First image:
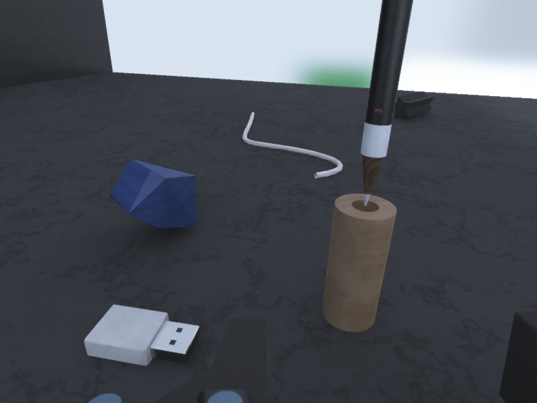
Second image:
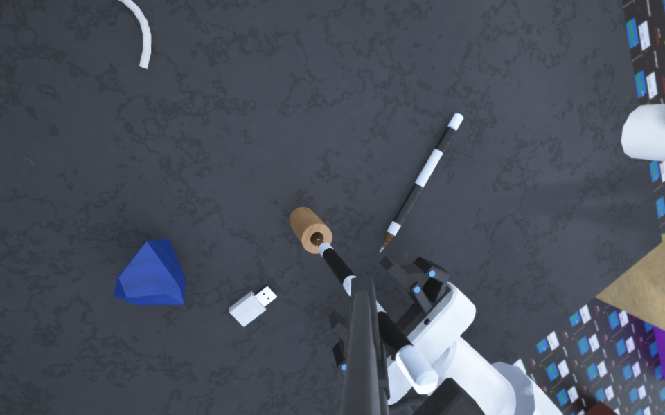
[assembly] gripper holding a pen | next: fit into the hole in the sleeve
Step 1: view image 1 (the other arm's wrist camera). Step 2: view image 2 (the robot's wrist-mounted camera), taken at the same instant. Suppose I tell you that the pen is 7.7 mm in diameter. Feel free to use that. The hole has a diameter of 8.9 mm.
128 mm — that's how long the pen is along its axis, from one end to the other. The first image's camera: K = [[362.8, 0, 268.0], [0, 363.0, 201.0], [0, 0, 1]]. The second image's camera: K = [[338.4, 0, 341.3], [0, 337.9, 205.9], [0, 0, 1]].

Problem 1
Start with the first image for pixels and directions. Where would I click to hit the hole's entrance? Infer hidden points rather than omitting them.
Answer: [365, 205]
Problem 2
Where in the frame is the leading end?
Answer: [365, 205]
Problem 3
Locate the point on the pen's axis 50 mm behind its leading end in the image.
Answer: [391, 37]
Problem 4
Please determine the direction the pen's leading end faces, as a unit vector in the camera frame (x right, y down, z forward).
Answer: [-0.03, 0.90, 0.43]
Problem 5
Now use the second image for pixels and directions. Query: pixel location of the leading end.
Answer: [317, 238]
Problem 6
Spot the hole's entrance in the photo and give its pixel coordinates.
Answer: [317, 238]
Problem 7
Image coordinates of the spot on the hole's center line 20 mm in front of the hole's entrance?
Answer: [325, 249]
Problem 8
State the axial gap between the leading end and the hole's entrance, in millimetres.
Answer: 0.2 mm
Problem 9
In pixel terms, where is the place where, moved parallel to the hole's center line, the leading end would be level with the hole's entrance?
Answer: [317, 238]
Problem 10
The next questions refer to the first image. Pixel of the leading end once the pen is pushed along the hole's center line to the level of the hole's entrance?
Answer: [365, 205]
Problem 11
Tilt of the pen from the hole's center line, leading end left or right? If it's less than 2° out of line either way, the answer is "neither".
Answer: neither
